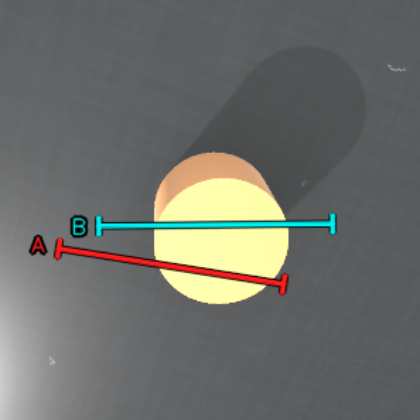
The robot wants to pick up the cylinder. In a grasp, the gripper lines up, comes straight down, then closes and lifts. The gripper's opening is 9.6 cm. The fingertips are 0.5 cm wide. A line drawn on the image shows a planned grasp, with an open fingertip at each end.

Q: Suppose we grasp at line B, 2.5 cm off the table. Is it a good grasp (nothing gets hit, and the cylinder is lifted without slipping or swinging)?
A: Yes.
